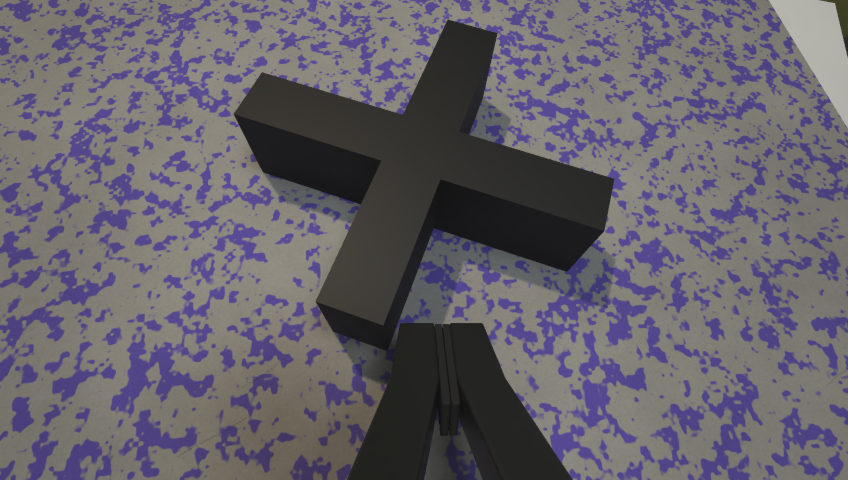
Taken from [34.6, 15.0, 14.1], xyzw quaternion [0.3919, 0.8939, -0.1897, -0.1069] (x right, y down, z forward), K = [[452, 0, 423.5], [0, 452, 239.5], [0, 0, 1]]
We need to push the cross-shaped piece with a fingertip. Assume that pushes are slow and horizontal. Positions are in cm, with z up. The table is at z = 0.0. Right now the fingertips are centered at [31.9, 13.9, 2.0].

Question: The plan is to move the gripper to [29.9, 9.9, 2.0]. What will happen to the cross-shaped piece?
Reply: It slides, and turns clockwise by about 25° (seen from above).

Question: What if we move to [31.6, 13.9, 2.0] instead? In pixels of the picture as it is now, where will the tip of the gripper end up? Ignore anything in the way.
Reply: [449, 329]

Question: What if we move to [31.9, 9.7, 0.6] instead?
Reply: [340, 260]
